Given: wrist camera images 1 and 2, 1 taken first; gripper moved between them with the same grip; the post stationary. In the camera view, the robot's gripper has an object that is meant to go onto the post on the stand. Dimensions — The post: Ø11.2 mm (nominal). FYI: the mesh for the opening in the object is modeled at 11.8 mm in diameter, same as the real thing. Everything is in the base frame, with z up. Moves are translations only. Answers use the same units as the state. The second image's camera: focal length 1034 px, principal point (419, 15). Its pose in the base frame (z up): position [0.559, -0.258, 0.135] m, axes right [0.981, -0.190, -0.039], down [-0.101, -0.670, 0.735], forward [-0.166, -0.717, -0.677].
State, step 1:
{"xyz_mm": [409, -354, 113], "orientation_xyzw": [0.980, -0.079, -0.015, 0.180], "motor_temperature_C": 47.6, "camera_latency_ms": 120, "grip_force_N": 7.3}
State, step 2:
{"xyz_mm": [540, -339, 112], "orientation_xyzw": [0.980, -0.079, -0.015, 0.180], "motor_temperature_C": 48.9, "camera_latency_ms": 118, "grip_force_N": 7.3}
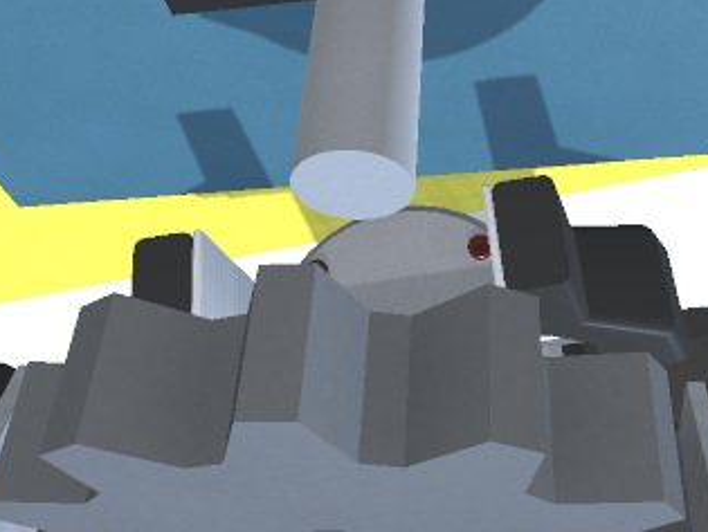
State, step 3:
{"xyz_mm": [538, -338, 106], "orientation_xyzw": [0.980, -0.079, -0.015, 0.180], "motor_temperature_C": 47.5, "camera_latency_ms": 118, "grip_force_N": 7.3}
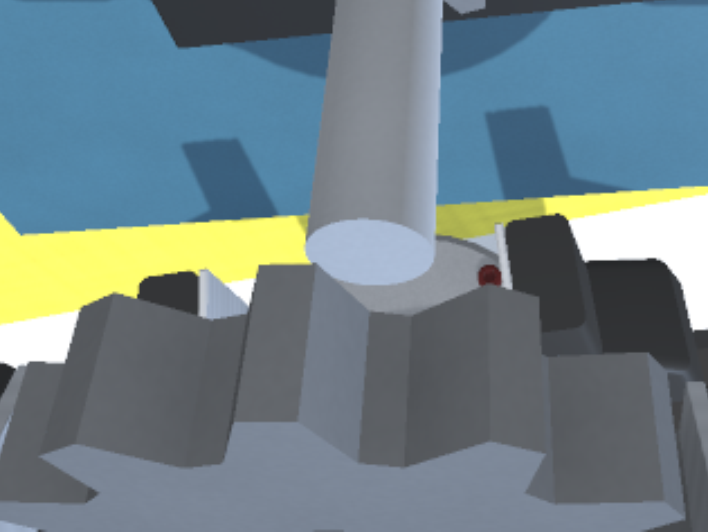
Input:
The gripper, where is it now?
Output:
[538, -338, 106]

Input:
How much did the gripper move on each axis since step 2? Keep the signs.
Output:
[-2, 1, -6]

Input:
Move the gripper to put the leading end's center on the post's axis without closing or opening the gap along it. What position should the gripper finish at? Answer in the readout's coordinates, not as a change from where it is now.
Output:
[538, -338, 106]
